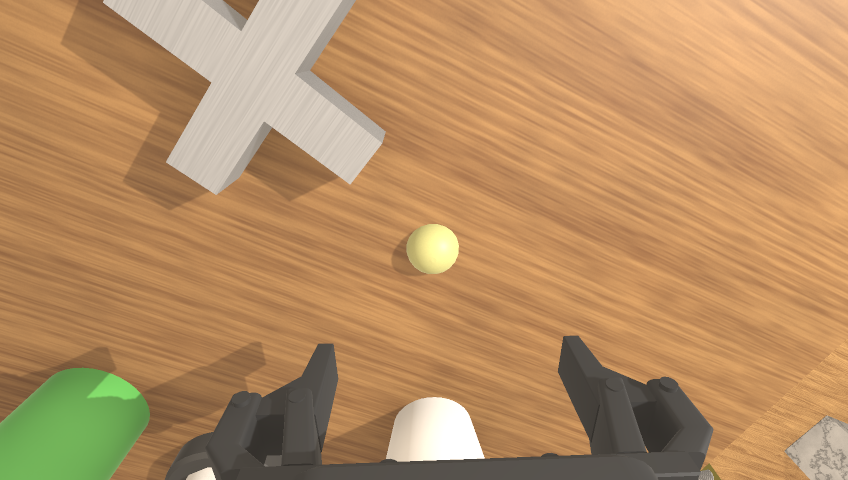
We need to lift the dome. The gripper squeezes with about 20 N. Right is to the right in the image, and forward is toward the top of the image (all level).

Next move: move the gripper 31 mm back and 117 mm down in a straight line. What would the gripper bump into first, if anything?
The table
